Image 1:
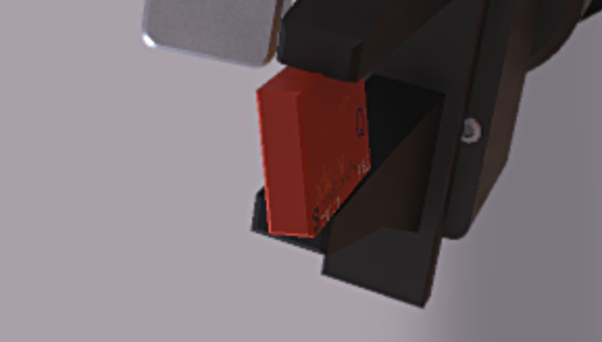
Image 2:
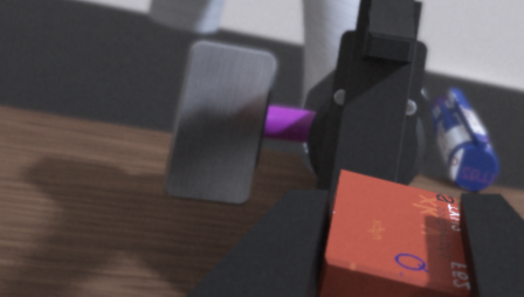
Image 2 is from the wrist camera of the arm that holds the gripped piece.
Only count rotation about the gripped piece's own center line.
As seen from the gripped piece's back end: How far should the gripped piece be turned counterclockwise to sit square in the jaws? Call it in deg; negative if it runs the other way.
14
